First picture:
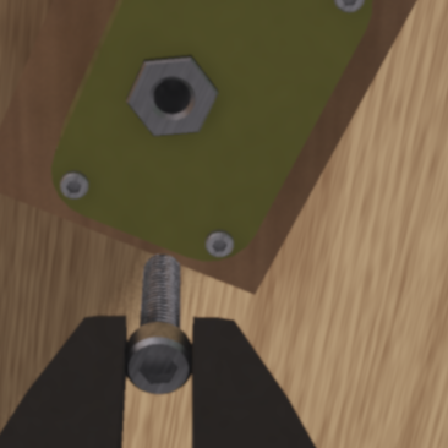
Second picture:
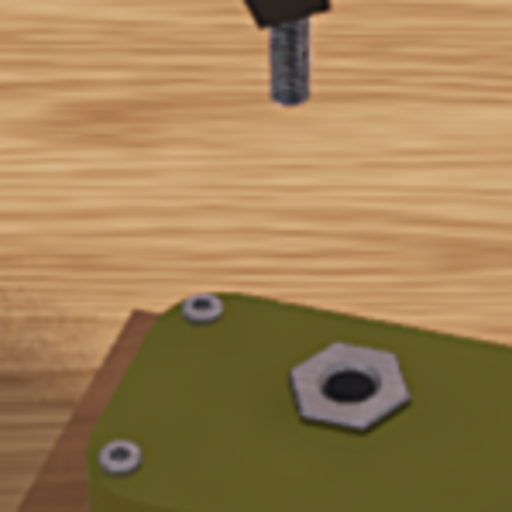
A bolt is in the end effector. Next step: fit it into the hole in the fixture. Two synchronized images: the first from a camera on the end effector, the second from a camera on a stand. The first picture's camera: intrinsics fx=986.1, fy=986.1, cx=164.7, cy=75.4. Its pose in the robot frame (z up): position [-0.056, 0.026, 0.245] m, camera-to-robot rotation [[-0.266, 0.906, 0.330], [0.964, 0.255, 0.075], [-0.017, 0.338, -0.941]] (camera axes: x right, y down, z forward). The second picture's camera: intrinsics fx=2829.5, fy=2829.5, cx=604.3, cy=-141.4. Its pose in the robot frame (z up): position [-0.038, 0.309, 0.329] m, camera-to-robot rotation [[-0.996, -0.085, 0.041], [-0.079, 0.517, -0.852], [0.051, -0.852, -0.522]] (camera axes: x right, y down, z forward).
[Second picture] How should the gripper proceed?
Move the bolt 7.1 mm right. Then slide it straight in.

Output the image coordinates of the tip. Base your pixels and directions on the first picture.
(162, 269)

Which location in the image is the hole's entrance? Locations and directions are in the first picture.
(171, 98)

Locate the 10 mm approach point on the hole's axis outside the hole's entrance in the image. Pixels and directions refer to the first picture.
(171, 120)

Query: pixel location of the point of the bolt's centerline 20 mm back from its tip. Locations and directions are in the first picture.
(158, 360)

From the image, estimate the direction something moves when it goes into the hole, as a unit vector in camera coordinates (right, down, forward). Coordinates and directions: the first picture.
[0.02, -0.34, 0.94]

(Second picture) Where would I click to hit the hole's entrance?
(349, 382)

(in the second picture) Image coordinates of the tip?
(290, 96)

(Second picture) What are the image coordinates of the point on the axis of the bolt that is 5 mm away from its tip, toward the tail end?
(289, 61)

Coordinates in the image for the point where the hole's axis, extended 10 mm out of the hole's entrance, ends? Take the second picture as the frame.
(349, 321)

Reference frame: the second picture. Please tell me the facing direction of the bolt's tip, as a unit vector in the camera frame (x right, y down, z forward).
[-0.05, 0.85, 0.52]

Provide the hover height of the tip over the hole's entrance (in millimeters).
44.8 mm

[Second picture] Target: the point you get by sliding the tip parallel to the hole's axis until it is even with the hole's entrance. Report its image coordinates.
(292, 382)

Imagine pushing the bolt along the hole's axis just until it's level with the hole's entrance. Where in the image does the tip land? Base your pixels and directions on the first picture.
(167, 136)
